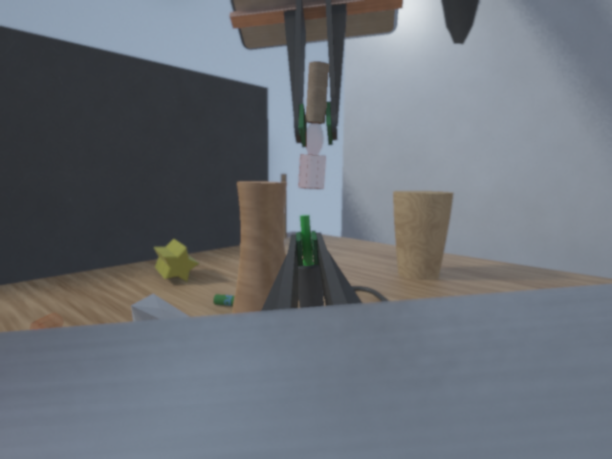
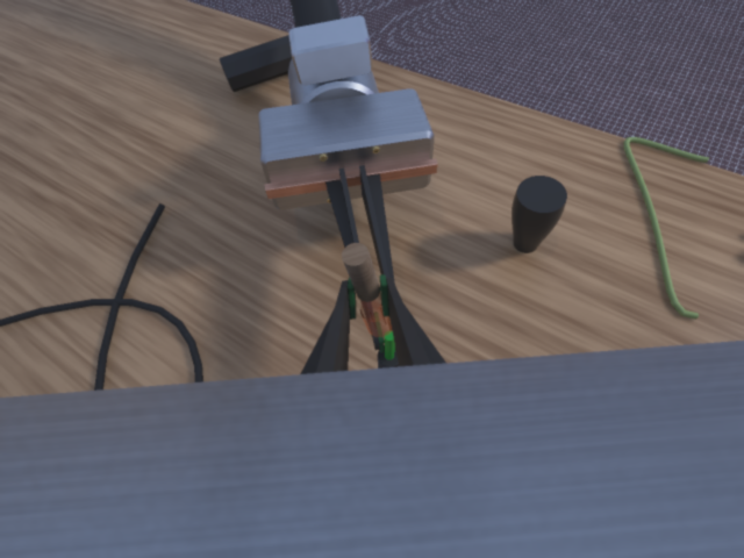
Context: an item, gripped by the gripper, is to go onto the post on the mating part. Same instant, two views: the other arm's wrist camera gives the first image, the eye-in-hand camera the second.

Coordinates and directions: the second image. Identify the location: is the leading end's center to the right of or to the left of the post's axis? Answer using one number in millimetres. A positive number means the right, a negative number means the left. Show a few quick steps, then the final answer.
Leading end at (380, 324), post at (389, 335)
Gap along the axis ≈ 13.1 mm
Pushed straight on, it lands at (380, 336)
Its miss has a component of 8.9 px to the left
Scale that way ≈ 2.08 px/mm
Offset = 8.9 / 2.08 = 4.3 mm
=> -4.3

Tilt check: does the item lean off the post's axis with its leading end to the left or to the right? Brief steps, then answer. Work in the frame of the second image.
Leading end at (380, 324)
50 mm back along its center line: (359, 266)
If it were straight, that would be at (378, 264)
The difference has a component of 19.4 px to the left
At about 2.76 px/mm, that's 19.4 / 2.76 = 7.0 mm
Its back end leans asin(7.0 / 50) = 8° that way, so its leading end points to the right
=> right
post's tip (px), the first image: (304, 215)
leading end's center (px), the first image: (311, 188)
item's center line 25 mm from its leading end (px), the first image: (314, 136)
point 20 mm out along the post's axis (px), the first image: (301, 175)
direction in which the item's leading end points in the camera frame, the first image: [-0.06, 0.98, 0.18]
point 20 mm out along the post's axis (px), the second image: (389, 317)
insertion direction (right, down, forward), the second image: [0.02, 0.52, 0.85]
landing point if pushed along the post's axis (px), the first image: (313, 214)

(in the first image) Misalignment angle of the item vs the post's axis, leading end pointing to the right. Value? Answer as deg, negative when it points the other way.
-8

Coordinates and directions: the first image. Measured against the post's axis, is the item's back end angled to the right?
yes
